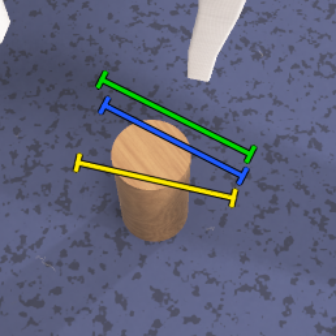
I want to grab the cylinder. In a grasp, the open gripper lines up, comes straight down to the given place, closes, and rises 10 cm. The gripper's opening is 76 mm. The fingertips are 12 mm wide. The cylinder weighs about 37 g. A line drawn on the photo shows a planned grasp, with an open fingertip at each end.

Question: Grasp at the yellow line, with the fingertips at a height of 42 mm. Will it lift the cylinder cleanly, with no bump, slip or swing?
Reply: Yes.
